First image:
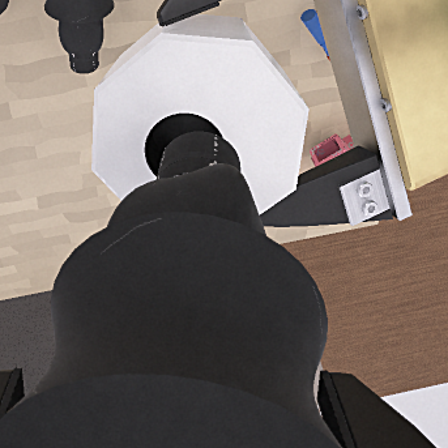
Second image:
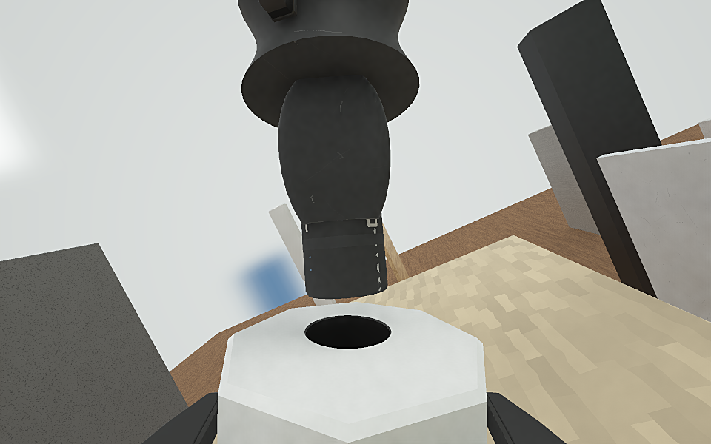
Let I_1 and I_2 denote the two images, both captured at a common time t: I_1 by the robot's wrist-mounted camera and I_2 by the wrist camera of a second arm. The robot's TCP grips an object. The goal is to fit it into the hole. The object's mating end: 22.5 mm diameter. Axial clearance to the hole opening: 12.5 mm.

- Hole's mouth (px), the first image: [184, 151]
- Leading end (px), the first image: [200, 164]
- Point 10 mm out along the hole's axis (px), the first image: [183, 165]
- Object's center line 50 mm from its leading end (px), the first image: [187, 306]
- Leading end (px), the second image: [347, 291]
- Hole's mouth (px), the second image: [348, 329]
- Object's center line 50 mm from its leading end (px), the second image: [333, 115]
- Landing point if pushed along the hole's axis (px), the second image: [346, 336]
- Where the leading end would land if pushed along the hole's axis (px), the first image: [200, 147]
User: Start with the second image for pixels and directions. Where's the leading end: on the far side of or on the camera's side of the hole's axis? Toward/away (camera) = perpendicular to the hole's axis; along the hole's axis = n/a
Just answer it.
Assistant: Camera's side
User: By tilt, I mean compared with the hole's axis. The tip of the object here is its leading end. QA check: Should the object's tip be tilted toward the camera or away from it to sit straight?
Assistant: The tip should be tilted 4° away from the camera.
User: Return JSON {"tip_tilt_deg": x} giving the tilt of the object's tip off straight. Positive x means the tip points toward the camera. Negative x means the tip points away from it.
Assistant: {"tip_tilt_deg": 4}
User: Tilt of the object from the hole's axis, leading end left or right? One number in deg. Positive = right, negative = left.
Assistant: +5
